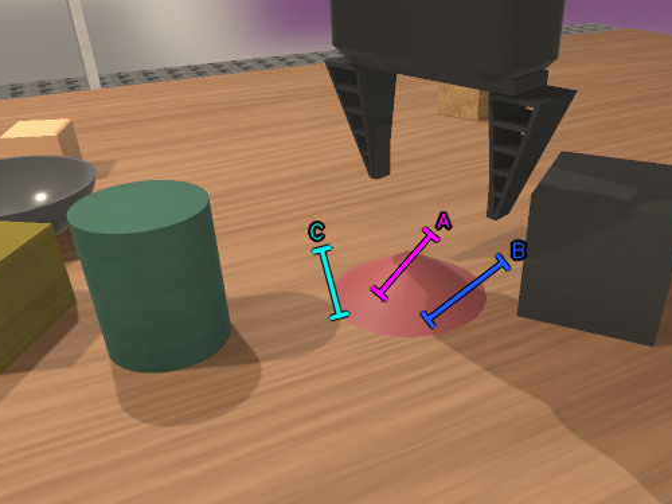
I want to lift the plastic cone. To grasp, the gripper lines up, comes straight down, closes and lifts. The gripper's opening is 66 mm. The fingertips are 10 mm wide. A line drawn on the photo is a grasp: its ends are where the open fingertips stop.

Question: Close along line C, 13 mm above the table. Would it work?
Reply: No.
